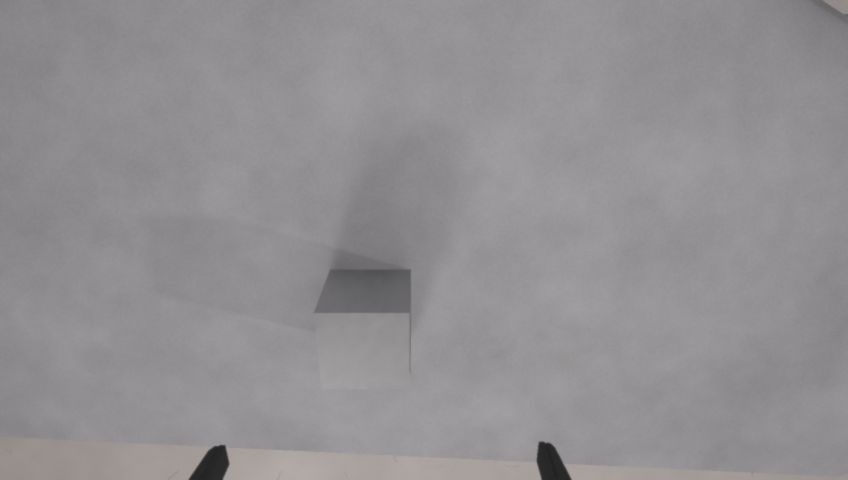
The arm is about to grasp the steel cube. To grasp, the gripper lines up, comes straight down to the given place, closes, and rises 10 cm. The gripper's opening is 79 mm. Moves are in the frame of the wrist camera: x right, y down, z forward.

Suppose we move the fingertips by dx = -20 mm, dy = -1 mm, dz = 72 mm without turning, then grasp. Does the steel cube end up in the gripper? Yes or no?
No

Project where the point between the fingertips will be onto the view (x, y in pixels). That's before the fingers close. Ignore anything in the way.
(348, 370)
